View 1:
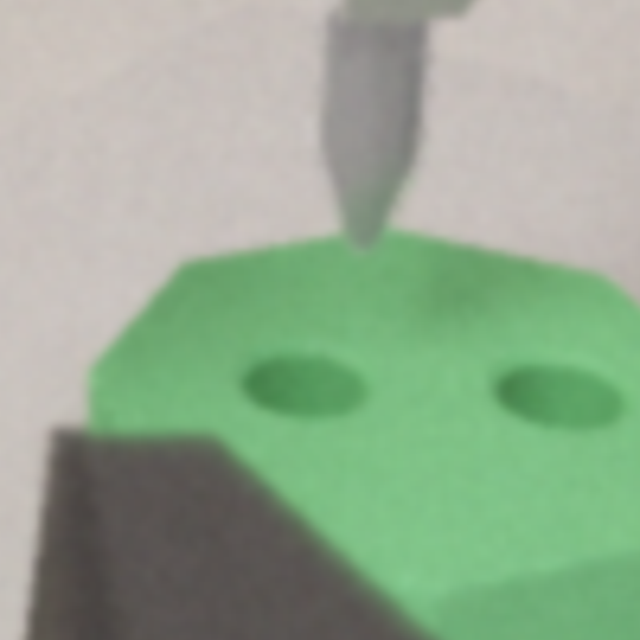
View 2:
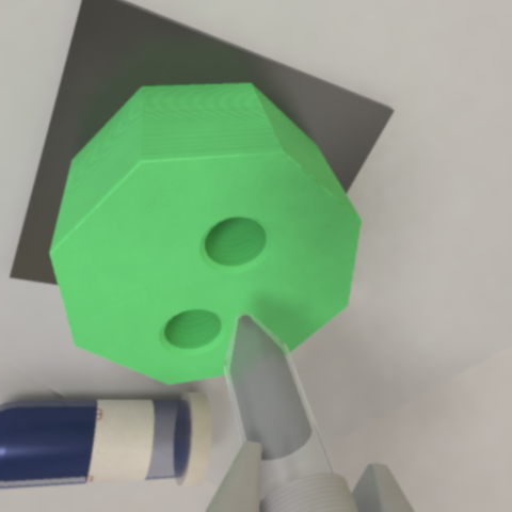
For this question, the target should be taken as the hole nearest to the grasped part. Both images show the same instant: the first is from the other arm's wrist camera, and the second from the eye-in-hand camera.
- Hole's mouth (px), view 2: (236, 245)
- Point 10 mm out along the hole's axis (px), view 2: (243, 273)
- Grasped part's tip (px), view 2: (243, 317)
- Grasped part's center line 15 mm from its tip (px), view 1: (369, 133)
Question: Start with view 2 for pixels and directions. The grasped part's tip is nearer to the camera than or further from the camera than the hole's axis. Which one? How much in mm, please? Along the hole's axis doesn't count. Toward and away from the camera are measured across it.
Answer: 5.2 mm further
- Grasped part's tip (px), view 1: (362, 249)
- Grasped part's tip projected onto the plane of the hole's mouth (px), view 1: (351, 375)
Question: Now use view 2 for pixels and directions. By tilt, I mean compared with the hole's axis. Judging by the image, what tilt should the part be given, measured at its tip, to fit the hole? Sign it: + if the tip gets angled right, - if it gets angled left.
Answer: 4°
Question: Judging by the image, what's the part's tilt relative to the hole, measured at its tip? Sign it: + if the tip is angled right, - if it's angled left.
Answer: -4°
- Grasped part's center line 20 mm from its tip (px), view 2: (267, 395)
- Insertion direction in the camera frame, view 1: [0.03, 0.86, 0.50]
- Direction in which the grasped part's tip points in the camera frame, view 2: [-0.31, -0.54, 0.78]
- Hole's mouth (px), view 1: (305, 378)
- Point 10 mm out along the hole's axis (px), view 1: (310, 309)
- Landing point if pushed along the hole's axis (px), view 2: (231, 263)
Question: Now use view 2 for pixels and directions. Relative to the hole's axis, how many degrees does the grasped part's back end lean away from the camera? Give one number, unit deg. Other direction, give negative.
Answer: 2
